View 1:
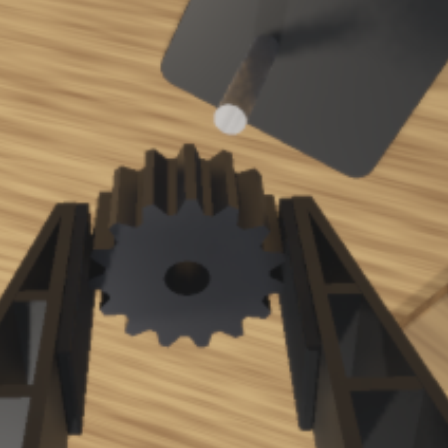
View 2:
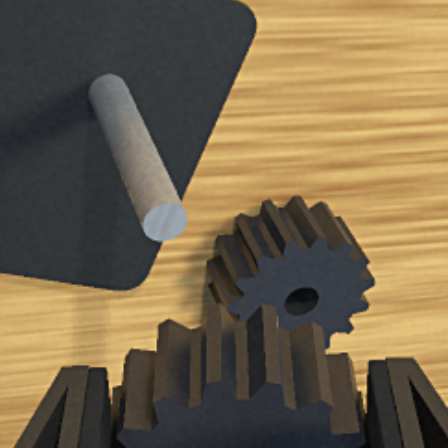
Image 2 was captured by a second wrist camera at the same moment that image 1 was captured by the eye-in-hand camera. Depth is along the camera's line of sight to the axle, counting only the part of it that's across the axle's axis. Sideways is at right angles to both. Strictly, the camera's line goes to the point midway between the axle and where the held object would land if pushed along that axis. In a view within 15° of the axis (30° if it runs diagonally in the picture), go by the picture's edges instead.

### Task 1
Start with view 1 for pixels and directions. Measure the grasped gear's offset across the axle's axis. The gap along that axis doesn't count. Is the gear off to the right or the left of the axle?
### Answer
It's off to the right.
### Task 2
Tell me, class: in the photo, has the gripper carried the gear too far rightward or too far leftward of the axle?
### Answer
It has carried it too far rightward.
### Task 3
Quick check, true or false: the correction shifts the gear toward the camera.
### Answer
False
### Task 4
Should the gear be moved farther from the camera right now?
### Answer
Yes
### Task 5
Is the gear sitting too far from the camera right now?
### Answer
No
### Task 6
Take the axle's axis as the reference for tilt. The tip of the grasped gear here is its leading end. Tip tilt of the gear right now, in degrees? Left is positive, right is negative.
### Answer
+17°
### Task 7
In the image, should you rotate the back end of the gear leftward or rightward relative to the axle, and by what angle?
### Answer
Leftward, 17°
